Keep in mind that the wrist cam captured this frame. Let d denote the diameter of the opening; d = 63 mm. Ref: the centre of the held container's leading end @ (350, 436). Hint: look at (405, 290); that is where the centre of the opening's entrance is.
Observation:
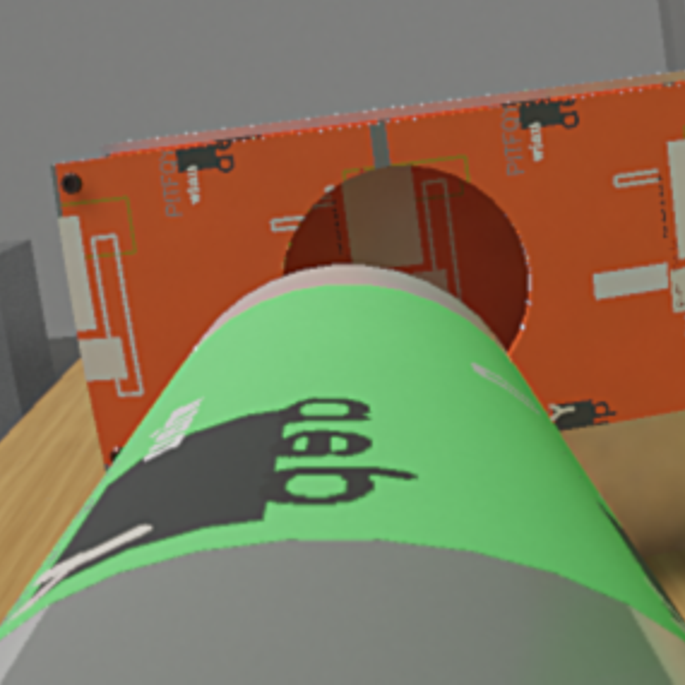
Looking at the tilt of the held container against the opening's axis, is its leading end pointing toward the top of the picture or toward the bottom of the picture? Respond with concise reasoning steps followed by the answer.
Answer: Leading end at (350, 436)
50 mm back along its center line: (349, 562)
If it were straight, that would be at (325, 570)
The difference has a component of 8.9 px toward the top of the picture
At about 6.79 px/mm, that's 8.9 / 6.79 = 1.3 mm
Its tail end leans asin(1.3 / 50) = 1° that way, so its leading end points toward the bottom of the picture
Answer: down
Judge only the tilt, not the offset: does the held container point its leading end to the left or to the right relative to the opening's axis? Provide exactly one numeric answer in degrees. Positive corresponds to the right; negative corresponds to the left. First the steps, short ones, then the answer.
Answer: Leading end at (350, 436)
50 mm back along its center line: (349, 562)
If it were straight, that would be at (325, 570)
The difference has a component of 23.6 px to the right
At about 7.97 px/mm, that's 23.6 / 7.97 = 3.0 mm
Its tail end leans asin(3.0 / 50) = 3° that way, so its leading end points to the left
Answer: -3
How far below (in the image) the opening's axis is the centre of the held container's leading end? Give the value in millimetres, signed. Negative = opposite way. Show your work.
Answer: Leading end at (350, 436), opening at (405, 290)
Gap along the axis ≈ 75.5 mm
Pushed straight in, it lands at (370, 332)
Its miss has a component of 42.1 px toward the bottom of the picture
Scale that way ≈ 3.86 px/mm
Offset = 42.1 / 3.86 = 10.9 mm
Answer: 10.9
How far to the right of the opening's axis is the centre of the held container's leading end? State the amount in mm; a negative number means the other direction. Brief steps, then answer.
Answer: Leading end at (350, 436), opening at (405, 290)
Gap along the axis ≈ 75.5 mm
Pushed straight in, it lands at (370, 332)
Its miss has a component of 35.8 px to the left
Scale that way ≈ 3.99 px/mm
Offset = 35.8 / 3.99 = 9.0 mm
Answer: -9.0
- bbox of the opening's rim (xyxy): [280, 165, 531, 409]
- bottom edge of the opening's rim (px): (406, 409)
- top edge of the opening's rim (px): (405, 165)
